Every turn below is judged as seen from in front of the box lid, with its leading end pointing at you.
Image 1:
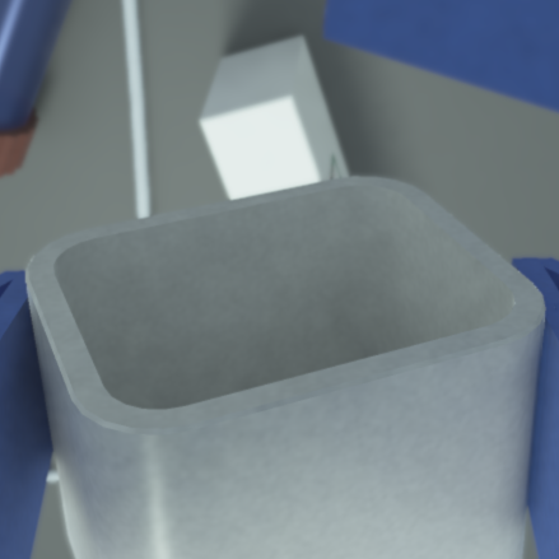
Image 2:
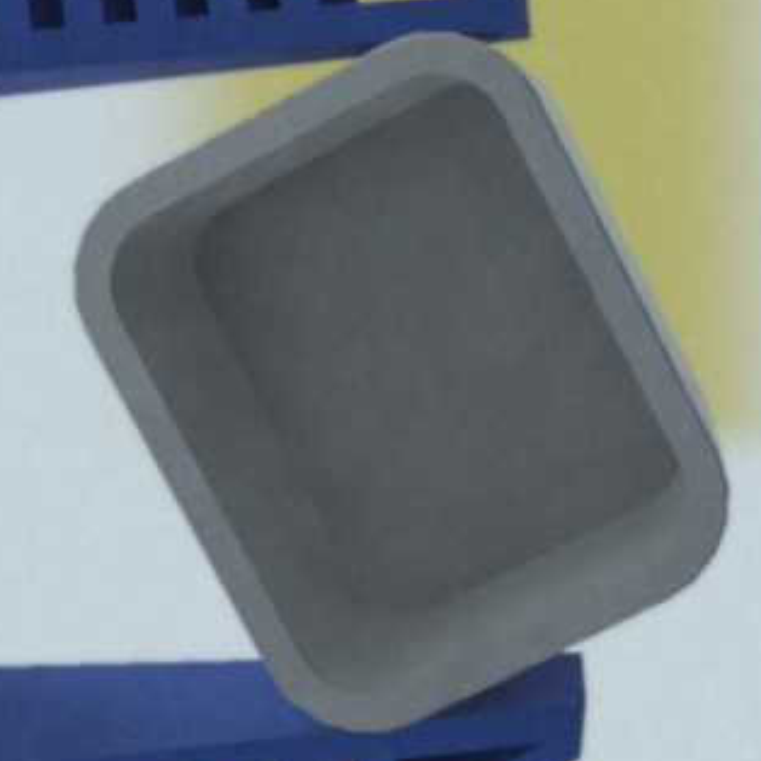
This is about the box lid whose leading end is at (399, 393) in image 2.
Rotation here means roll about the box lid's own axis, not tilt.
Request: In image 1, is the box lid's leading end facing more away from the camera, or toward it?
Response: toward
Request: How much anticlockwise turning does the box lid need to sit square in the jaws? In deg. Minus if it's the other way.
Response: -22
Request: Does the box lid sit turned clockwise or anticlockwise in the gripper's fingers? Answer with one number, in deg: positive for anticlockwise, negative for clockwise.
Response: 22
